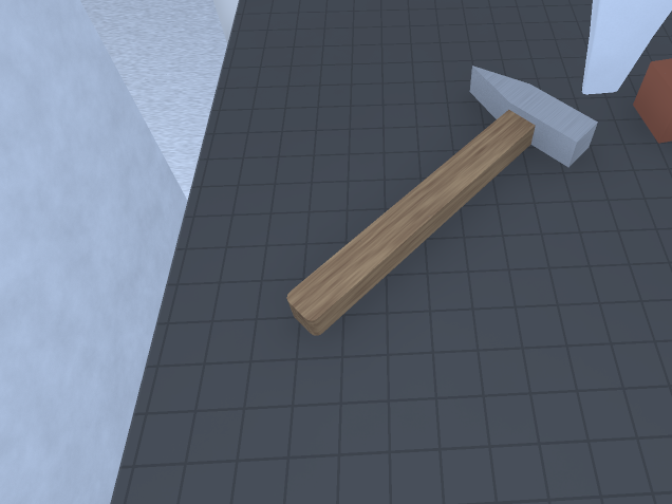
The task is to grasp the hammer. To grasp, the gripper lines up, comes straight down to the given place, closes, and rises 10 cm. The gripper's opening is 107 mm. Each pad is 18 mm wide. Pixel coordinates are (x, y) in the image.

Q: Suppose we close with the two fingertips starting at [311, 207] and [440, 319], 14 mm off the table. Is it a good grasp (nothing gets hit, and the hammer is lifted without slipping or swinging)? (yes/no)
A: no
